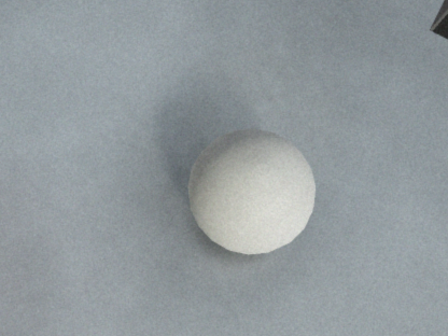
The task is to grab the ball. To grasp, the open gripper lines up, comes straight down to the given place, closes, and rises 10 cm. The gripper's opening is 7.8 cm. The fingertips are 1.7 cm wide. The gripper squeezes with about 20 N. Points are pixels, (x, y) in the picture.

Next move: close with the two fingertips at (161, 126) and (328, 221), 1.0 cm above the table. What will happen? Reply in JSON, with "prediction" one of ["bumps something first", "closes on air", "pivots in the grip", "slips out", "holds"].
{"prediction": "holds"}
